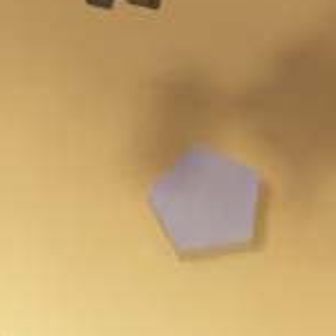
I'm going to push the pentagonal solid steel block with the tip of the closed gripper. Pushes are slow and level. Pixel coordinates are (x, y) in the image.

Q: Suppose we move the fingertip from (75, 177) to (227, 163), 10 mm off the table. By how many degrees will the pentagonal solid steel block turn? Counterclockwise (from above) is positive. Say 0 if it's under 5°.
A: -30
